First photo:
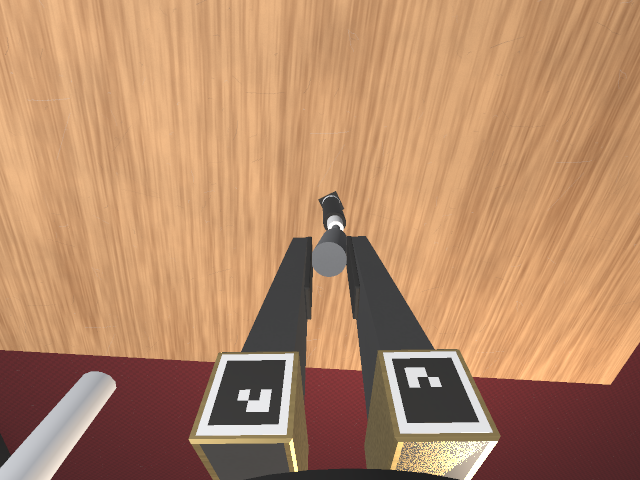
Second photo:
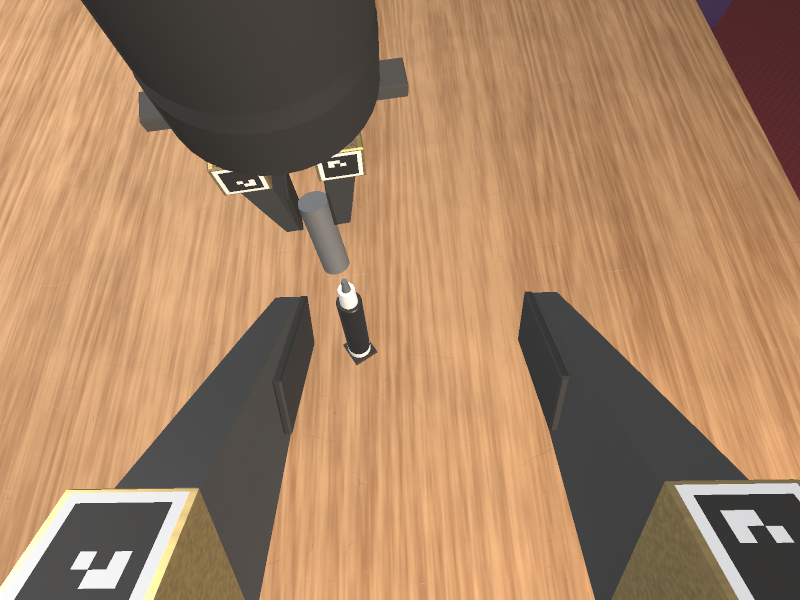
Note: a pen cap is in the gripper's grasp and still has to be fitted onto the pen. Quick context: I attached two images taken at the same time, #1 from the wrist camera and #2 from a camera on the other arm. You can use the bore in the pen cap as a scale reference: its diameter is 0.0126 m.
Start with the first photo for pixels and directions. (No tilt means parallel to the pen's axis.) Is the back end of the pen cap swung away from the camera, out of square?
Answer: No

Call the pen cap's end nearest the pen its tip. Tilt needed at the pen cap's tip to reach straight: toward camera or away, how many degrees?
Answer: Toward, 10°

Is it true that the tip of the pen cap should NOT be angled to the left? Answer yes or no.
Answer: no

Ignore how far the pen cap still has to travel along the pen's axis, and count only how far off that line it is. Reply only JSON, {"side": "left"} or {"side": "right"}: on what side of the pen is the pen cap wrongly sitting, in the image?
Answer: {"side": "left"}

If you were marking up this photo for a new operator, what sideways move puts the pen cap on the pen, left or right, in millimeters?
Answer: Right, 2 mm

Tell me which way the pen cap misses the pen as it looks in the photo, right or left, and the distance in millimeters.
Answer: Left, 2 millimeters
